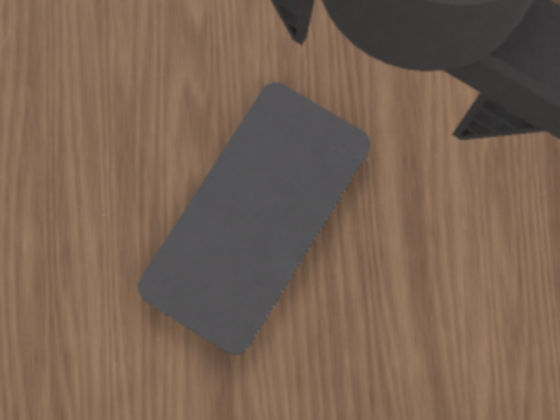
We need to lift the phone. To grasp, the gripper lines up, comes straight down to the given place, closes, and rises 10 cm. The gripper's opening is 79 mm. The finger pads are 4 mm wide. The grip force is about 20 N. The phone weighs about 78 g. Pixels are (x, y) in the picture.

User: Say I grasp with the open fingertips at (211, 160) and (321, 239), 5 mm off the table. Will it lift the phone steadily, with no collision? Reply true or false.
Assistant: true
